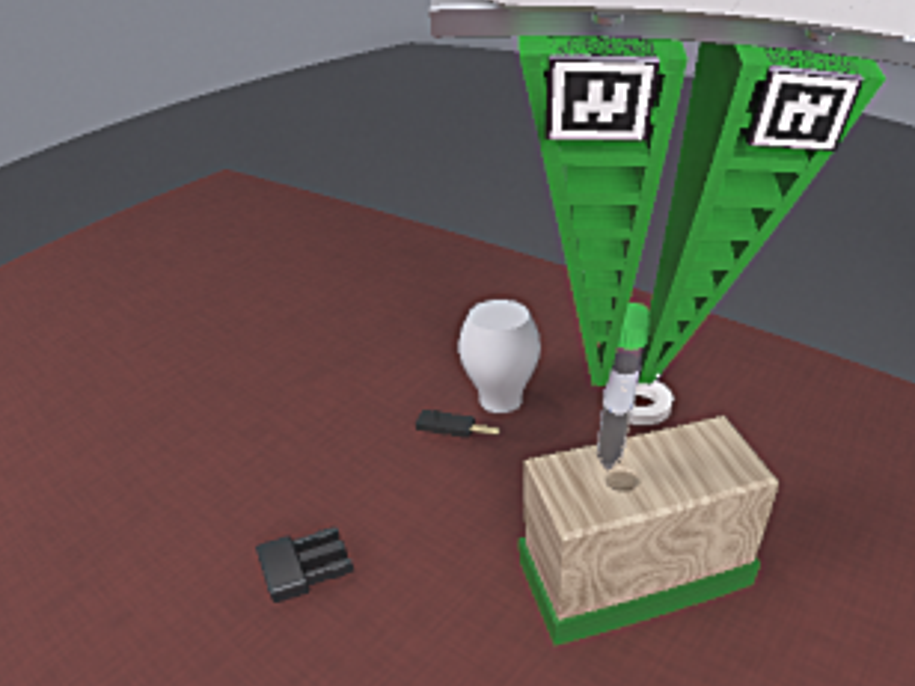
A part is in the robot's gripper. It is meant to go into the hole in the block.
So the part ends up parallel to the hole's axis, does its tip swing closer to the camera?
yes
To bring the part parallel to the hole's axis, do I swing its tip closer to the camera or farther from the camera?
closer
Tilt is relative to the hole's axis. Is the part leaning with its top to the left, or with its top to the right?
Top to the right
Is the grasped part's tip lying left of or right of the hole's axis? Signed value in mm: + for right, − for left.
-5
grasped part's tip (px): x=607, y=467
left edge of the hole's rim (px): x=606, y=477
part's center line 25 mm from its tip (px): x=615, y=421
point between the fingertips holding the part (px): x=621, y=378
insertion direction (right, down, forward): [-0.01, 0.84, 0.55]
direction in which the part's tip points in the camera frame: [-0.02, 0.69, 0.72]
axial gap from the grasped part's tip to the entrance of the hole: 5 mm
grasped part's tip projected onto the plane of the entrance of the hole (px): x=606, y=479
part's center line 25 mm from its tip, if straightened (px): x=612, y=409
